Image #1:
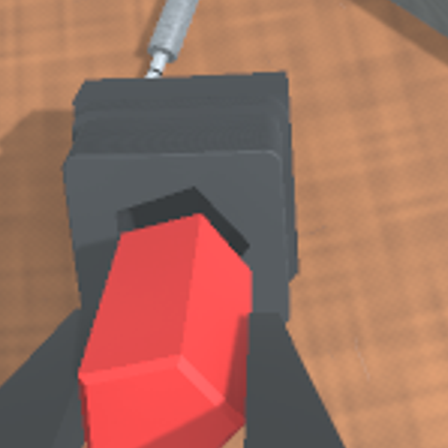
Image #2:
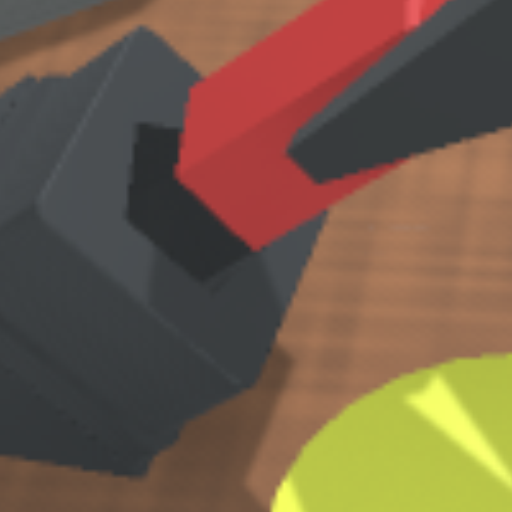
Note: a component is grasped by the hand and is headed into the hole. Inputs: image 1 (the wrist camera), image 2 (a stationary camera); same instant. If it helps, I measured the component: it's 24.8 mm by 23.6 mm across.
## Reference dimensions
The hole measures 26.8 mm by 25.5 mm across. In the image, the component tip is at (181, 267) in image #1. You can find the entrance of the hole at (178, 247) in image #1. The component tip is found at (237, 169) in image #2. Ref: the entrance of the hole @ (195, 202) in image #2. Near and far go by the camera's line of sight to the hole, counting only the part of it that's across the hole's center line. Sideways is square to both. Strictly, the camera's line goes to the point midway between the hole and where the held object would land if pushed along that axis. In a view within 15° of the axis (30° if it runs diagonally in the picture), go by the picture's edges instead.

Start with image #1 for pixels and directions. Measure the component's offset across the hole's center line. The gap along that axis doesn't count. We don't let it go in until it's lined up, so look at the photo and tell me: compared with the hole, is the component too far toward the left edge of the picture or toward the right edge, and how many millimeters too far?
Toward the right edge, 1.2 mm

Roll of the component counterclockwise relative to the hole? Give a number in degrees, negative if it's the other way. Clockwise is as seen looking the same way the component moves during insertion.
-3
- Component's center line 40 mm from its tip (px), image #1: (160, 392)
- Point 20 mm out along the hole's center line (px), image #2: (287, 145)
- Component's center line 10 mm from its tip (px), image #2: (283, 140)
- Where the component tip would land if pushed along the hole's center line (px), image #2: (197, 194)
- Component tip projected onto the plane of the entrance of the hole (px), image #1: (184, 246)
